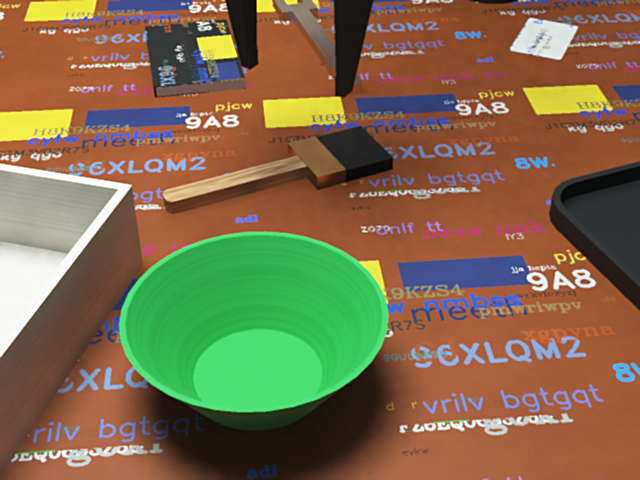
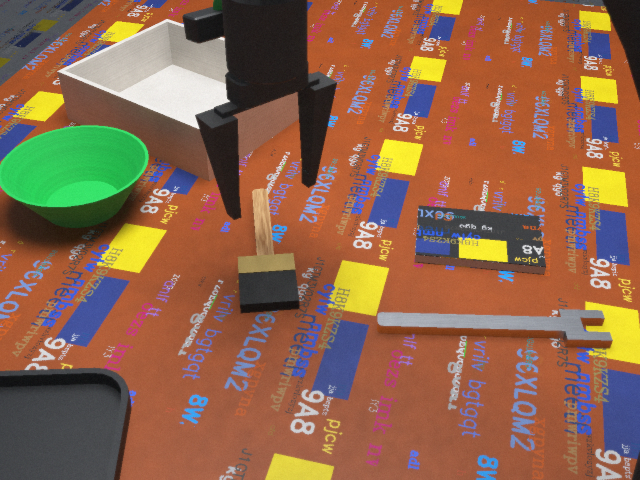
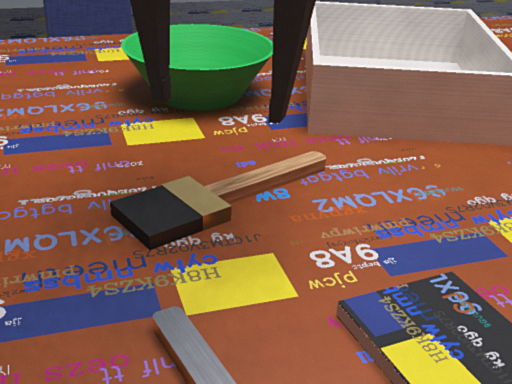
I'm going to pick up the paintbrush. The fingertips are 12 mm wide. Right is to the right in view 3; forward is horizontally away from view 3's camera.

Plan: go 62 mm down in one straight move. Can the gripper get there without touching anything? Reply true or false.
true
